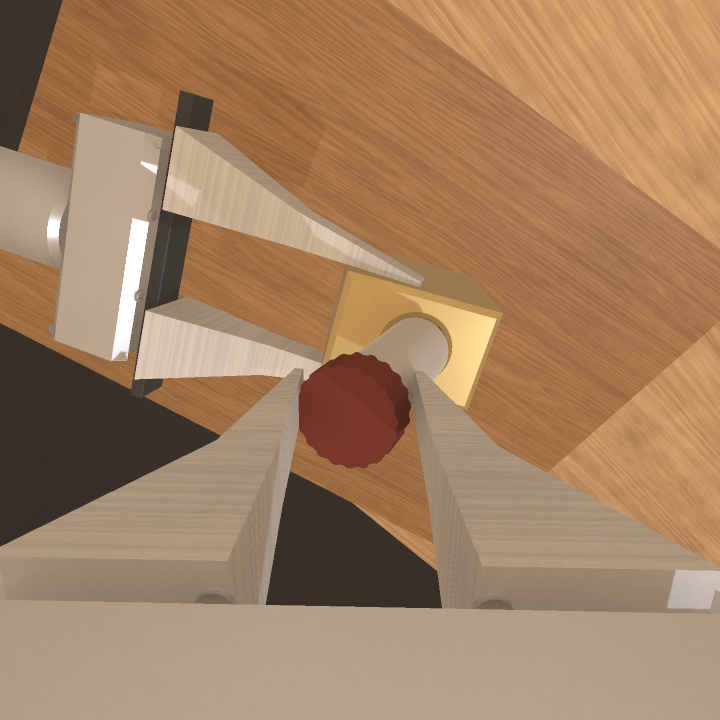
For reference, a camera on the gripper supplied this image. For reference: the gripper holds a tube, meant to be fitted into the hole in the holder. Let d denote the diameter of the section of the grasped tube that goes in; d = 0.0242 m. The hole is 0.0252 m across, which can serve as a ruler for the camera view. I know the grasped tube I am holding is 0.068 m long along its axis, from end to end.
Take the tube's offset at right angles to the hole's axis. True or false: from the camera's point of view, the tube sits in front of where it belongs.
True
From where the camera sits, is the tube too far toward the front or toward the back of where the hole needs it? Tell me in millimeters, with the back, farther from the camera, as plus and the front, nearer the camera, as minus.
-2.9 mm
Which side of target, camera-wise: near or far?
Near.
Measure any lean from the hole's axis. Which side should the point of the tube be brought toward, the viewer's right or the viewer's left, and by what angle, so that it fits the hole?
The viewer's left, 20°
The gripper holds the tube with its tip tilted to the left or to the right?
The tip is tilted to the right.
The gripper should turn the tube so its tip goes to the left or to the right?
So the tip goes to the left.
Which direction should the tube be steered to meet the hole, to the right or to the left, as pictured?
It should be steered to the left.
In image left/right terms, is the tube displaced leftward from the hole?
No
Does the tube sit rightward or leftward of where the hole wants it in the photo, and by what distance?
Rightward, 0.9 mm
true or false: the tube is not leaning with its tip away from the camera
false
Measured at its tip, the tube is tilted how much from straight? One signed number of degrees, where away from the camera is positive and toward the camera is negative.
+7°
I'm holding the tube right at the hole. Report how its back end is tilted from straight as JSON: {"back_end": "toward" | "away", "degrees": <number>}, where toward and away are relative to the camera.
{"back_end": "toward", "degrees": 7}
